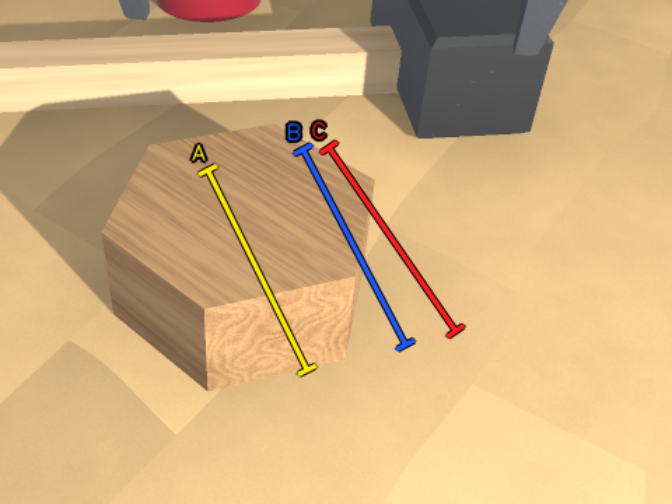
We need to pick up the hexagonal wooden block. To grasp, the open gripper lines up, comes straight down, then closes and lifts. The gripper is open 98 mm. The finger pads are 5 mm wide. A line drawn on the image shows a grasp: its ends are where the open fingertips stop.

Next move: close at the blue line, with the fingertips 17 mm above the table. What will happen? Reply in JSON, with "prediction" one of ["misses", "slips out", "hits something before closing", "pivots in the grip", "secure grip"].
{"prediction": "slips out"}
